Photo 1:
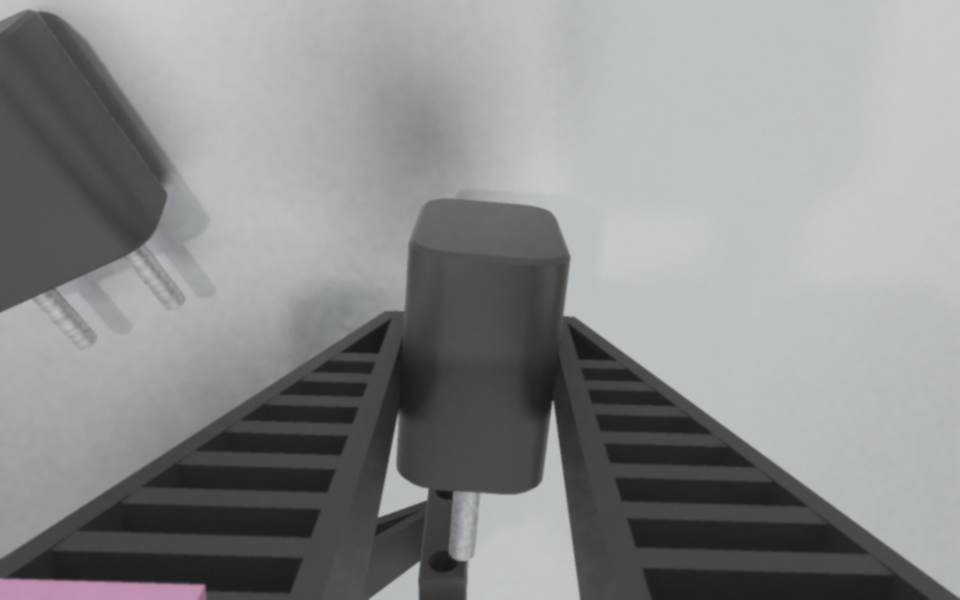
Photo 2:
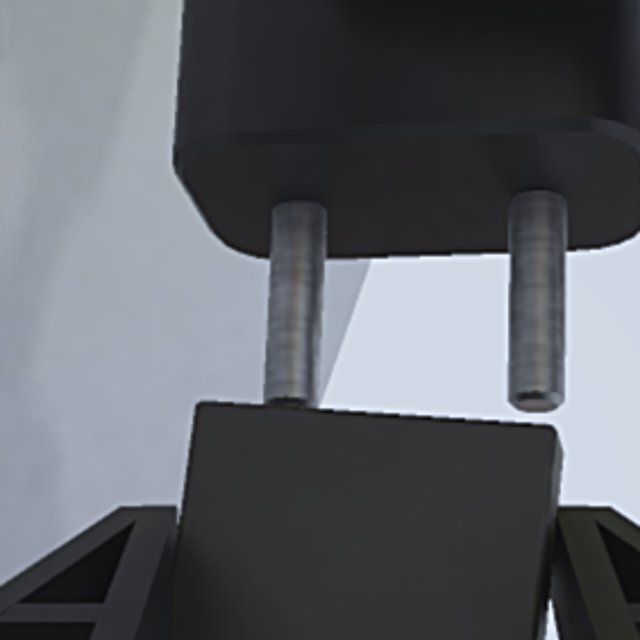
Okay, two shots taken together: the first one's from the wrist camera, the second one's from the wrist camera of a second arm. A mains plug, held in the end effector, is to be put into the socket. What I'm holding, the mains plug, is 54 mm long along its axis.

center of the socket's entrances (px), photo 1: [446, 524]
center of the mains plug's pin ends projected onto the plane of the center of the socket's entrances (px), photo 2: [408, 435]
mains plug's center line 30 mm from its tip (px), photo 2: [422, 57]
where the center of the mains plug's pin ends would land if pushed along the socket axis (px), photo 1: [462, 530]
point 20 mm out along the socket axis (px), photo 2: [410, 172]
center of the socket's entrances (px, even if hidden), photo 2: [381, 424]
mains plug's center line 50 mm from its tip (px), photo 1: [487, 250]
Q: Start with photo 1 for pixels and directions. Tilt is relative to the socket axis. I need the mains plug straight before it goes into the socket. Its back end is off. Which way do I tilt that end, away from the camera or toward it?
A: Toward the camera.
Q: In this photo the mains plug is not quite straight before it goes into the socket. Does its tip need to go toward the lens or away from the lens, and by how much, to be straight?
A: Away from the lens, 5°
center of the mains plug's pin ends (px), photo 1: [463, 521]
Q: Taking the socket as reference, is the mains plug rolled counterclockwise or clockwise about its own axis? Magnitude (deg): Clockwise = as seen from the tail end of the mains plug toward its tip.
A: 0 degrees
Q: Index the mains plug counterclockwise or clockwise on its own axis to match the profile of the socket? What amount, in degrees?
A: 0 degrees
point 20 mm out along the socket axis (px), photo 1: [446, 430]
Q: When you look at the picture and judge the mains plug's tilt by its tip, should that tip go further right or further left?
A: The tip should go further right.
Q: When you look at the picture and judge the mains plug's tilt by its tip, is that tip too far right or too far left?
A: The tip is too far left.
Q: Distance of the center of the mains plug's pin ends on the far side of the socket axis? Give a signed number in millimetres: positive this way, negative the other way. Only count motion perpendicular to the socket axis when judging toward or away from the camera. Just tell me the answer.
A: -1.7
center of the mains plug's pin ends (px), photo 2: [411, 409]
